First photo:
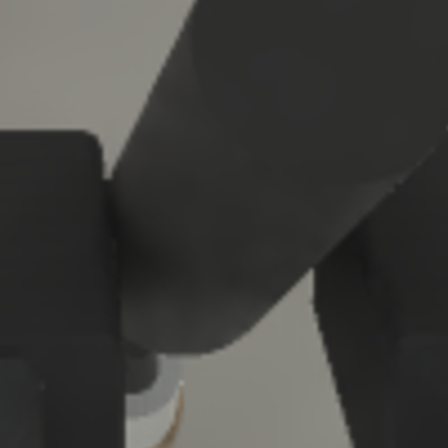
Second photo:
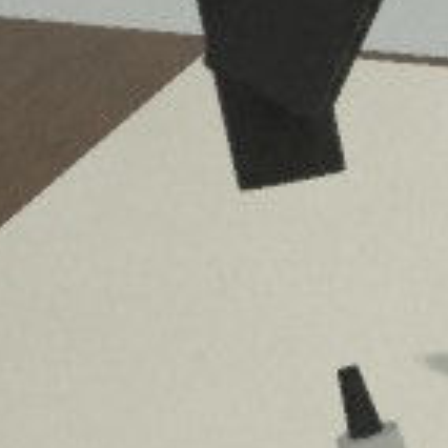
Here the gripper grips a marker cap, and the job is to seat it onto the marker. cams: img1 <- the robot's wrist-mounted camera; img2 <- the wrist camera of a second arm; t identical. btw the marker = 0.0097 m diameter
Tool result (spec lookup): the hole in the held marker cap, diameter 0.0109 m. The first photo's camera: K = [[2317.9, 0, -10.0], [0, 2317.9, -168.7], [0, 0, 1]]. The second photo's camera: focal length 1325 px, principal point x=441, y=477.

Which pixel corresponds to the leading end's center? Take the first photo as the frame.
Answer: x=180, y=257

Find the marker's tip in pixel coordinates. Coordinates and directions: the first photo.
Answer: x=137, y=340

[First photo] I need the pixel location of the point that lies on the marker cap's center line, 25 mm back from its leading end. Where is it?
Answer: x=236, y=179

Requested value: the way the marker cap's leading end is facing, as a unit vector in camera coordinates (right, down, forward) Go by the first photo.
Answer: [-0.06, 0.36, 0.93]

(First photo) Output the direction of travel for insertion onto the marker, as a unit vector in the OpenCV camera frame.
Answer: [0.00, 0.43, 0.90]

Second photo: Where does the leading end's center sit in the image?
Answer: x=293, y=181

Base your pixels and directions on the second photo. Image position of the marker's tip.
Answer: x=347, y=368

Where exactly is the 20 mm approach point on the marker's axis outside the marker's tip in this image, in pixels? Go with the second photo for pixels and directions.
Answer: x=303, y=222

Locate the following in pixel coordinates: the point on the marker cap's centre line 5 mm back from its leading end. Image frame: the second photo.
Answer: x=284, y=141

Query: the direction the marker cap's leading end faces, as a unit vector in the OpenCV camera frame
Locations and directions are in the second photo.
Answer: [0.19, 0.95, 0.26]

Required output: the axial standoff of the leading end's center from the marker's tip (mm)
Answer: 25.1

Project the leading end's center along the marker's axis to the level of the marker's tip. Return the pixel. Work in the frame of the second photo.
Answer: x=347, y=365

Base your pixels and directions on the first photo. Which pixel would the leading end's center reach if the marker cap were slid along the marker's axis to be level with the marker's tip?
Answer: x=157, y=340

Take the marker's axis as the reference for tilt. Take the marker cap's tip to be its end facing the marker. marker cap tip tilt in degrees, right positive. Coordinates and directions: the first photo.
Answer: -4

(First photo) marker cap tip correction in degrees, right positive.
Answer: 4

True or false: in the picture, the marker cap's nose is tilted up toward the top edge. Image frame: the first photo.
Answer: True

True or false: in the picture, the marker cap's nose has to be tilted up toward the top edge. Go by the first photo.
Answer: False

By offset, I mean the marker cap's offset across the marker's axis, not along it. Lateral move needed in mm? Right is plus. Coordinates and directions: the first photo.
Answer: -1.6 mm

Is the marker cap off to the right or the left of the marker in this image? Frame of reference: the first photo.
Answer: The right
